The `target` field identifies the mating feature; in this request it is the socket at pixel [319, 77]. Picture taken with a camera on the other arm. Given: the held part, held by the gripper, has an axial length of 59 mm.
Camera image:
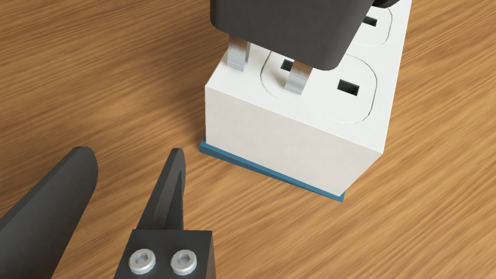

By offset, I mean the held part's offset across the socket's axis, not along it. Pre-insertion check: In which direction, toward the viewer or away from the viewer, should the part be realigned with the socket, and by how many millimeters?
Away from the viewer, 9.1 mm
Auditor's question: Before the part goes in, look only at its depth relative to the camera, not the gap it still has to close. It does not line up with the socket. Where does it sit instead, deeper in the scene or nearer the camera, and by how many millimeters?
Nearer the camera, 9.1 mm
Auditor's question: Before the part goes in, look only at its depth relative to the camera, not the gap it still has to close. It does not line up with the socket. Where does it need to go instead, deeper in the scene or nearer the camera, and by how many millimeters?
Deeper in the scene, 9.1 mm
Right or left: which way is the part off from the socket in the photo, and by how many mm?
Left, 18.8 mm
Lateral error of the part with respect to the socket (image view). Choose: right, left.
Left
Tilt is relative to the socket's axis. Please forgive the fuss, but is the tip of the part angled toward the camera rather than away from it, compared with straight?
No
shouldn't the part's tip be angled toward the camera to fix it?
yes
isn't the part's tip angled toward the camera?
no
